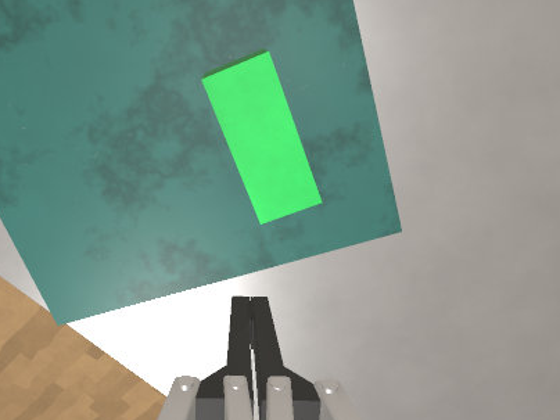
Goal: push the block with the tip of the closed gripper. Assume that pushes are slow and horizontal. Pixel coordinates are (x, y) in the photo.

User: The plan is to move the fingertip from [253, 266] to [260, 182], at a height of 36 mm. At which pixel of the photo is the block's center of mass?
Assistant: [262, 136]

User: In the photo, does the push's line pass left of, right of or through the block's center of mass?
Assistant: Through it

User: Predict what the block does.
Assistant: It slides along with almost no turn.
